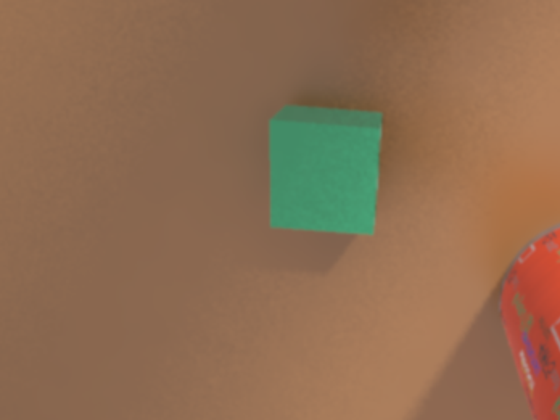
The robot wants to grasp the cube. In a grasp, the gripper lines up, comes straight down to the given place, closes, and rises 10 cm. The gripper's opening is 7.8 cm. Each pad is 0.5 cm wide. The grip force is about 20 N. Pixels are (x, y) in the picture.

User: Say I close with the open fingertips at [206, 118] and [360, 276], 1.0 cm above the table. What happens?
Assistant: It slips out as the fingers close.
